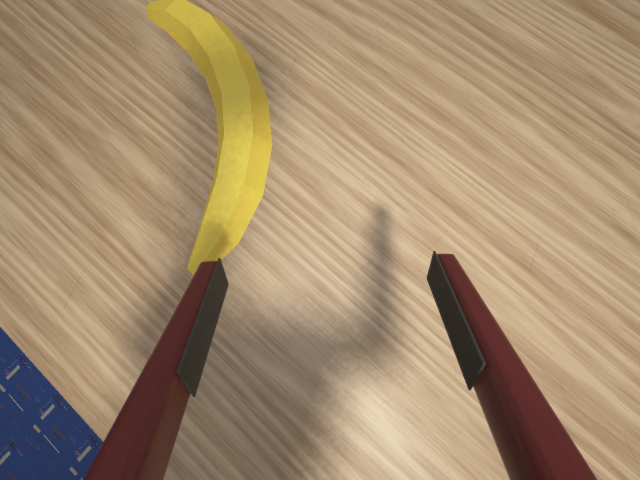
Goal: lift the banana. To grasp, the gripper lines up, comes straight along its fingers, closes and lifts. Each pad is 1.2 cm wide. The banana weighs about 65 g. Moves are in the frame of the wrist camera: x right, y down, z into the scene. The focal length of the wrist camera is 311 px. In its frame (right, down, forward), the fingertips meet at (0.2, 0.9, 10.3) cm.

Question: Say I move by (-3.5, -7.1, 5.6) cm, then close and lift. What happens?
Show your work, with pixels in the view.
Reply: Open fingertips: (189, 121) and (321, 116)
Their height above the table: 1.5 cm
Way in: clear.
The fingers overlap it by 2.2 cm from their tips.
Width at the pads: 2.8 cm
Once gripped, the pads press on it about 10° from head-on.
Weight: about 65 g
Center of mass: (223, 110)
The pads can hold that.
Answer: It's held firmly, and lifts cleanly.

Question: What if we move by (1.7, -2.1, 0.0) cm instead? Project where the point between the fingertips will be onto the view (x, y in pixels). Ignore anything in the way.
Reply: (379, 204)

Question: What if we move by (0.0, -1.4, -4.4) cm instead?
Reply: (331, 214)

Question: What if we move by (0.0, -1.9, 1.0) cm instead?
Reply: (326, 213)

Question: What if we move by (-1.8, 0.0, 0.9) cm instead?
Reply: (275, 265)

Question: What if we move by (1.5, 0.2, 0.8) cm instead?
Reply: (369, 272)

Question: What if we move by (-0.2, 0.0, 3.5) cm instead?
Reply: (320, 261)
